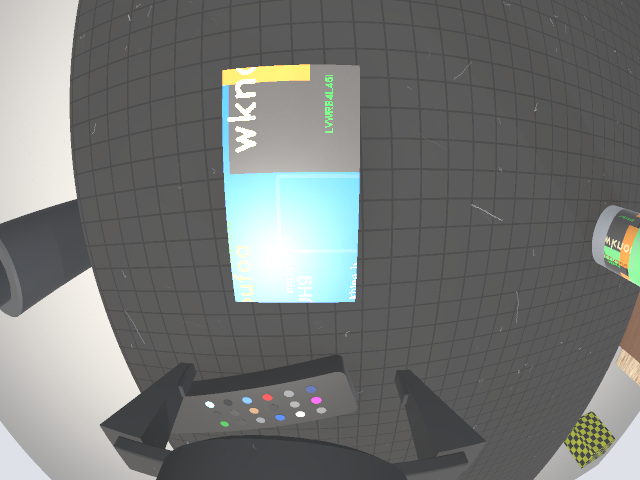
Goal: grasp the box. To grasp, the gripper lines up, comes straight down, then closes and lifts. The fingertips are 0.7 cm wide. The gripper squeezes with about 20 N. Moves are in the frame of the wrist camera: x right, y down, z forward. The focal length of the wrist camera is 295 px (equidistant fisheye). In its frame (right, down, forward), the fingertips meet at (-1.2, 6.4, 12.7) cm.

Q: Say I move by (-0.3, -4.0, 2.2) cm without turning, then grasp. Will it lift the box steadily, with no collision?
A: No.

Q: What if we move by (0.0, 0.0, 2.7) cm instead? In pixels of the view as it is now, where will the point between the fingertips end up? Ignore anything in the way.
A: (297, 355)

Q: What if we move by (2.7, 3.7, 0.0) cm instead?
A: (347, 437)
